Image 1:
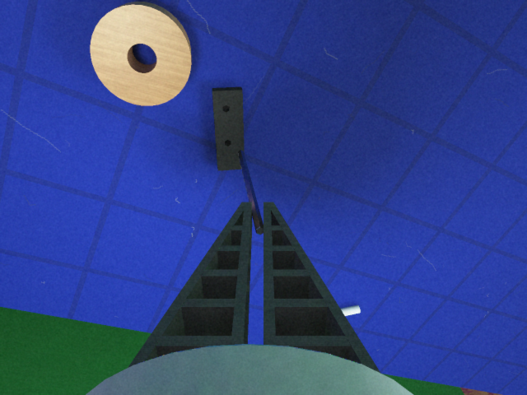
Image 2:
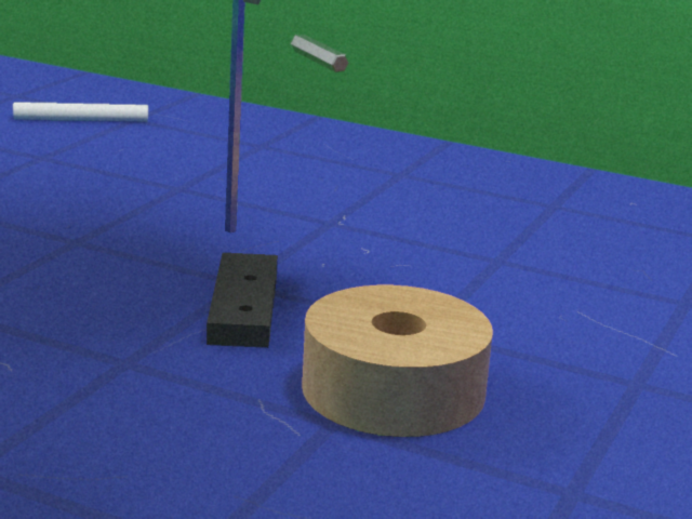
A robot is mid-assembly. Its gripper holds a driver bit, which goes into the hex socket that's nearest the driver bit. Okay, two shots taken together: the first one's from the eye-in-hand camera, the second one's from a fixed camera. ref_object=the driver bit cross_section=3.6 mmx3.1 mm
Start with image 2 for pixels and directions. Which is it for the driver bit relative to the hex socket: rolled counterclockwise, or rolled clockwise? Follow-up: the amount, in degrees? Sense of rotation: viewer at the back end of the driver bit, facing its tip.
Hard to tell from this view: probably between 10° clockwise and 30° counterclockwise. I'd look again from closer, or from another side.

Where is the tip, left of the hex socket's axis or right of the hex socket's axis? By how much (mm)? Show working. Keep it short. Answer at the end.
Tip at (230, 230), hex socket at (250, 277)
Gap along the axis ≈ 13.9 mm
Pushed straight in, it lands at (229, 276)
Its miss has a component of 21.0 px left
Scale that way ≈ 3.56 px/mm
Offset = 21.0 / 3.56 = 5.9 mm
So: Left, 5.9 mm

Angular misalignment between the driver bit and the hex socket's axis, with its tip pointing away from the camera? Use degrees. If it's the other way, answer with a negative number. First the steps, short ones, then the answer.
Tip at (230, 230)
50 mm back along its center line: (237, 57)
If it were straight, that would be at (234, 53)
The difference has a component of 3.3 px closer to the camera
At about 0.94 px/mm, that's 3.3 / 0.94 = 3.5 mm
Its back end leans asin(3.5 / 50) = 4° that way, so its tip points farther from the camera
So: 4

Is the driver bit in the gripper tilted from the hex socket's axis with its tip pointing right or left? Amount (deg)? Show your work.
Tip at (230, 230)
50 mm back along its center line: (237, 57)
If it were straight, that would be at (234, 53)
The difference has a component of 2.8 px right
At about 3.84 px/mm, that's 2.8 / 3.84 = 0.7 mm
Its back end leans asin(0.7 / 50) = 1° that way, so its tip points left
So: Left, 1°
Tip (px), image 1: (240, 152)
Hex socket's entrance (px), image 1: (227, 143)
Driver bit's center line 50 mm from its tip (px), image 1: (250, 192)
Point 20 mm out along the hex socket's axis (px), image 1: (230, 157)
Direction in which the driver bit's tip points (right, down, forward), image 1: [-0.14, -0.45, 0.88]
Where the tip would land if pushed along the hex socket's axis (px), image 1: (238, 142)
